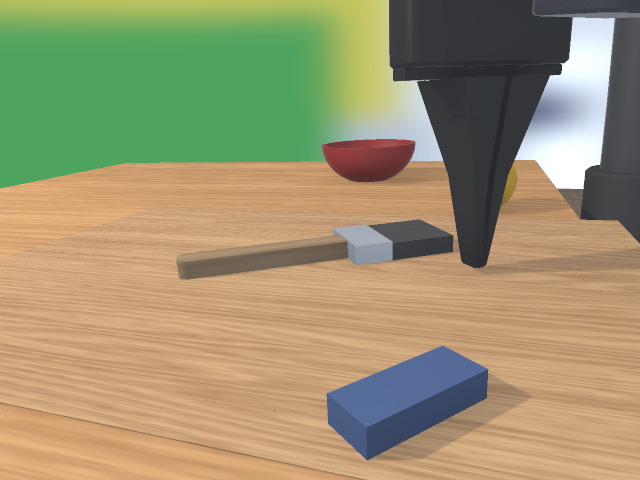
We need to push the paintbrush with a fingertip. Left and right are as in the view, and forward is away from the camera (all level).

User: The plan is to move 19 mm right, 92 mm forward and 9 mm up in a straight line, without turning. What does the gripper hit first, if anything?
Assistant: Nothing
